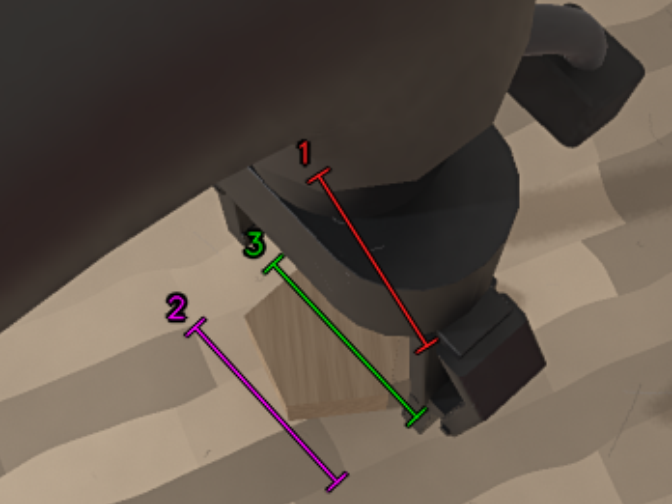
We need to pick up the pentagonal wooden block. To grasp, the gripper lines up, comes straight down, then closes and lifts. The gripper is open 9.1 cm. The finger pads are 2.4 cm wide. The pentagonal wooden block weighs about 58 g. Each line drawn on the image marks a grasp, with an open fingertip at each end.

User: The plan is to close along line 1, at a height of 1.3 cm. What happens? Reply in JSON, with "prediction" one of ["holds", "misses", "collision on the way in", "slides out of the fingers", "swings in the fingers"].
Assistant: {"prediction": "slides out of the fingers"}
